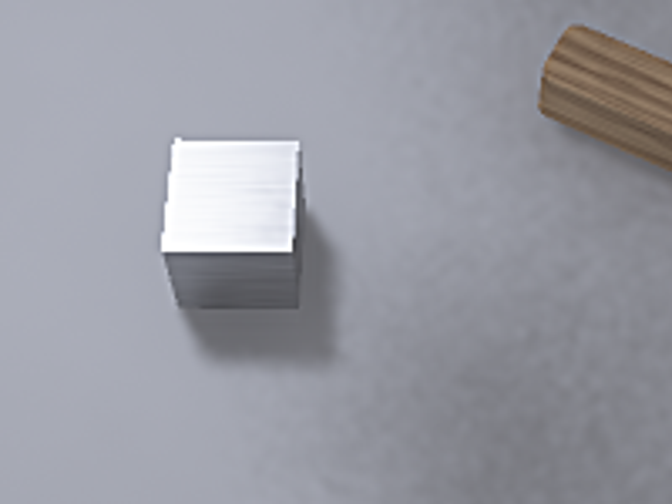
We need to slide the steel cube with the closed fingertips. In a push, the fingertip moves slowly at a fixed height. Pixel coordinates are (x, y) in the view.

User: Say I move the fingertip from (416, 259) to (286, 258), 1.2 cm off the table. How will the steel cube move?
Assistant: It slides, and turns clockwise by about 10° (seen from above).
